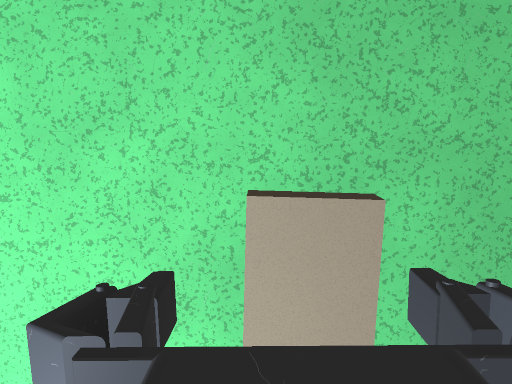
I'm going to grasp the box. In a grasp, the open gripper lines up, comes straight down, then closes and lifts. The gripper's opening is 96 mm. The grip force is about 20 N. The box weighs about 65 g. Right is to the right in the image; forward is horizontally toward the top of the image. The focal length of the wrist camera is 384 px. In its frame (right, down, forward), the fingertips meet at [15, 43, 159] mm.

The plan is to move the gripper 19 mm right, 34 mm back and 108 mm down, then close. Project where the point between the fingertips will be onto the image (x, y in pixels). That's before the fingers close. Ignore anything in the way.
[307, 277]

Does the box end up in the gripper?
Yes.

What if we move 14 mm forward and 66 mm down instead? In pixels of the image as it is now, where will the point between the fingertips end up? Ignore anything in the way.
[283, 225]

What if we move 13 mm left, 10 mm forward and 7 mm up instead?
[259, 279]
